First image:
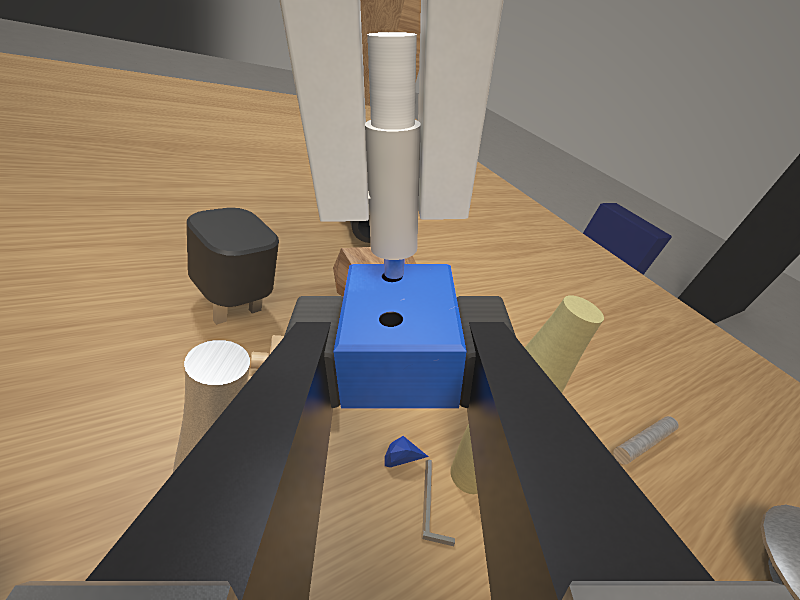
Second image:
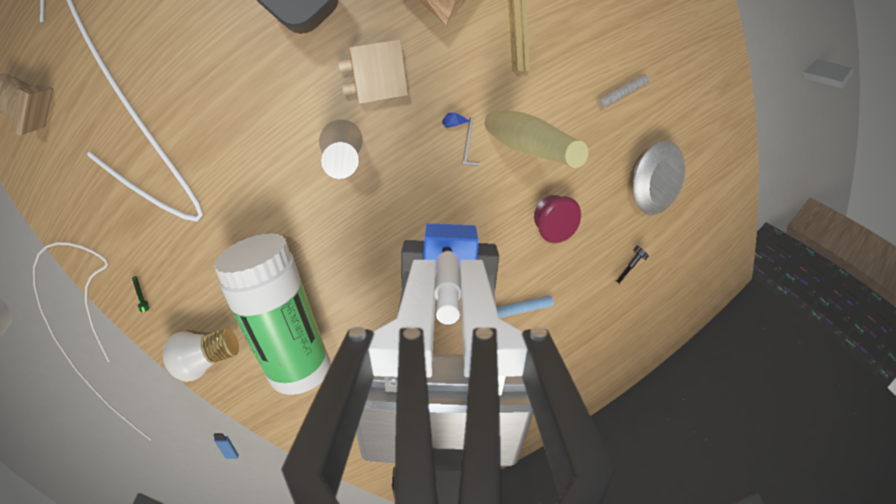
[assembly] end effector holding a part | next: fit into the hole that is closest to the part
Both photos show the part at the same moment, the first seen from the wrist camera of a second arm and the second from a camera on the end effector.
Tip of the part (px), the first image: (394, 273)
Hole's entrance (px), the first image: (392, 276)
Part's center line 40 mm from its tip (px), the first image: (392, 53)
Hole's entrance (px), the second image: (447, 251)
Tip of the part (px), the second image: (448, 254)
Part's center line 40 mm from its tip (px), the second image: (448, 310)
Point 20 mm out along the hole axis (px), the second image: (446, 274)
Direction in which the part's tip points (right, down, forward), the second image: [0.00, -0.45, 0.89]
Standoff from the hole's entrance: 1.4 mm
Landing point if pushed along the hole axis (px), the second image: (448, 253)
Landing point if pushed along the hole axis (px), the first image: (394, 279)
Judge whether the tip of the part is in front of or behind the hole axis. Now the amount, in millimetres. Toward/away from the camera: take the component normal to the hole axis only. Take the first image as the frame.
In front, 1.1 mm
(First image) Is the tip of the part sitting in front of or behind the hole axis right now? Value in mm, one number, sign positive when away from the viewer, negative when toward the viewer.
-1.1
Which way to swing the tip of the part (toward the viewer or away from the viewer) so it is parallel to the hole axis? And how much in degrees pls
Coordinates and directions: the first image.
0 degrees
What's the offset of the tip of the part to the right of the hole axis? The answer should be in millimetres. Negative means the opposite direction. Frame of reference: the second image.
0.4
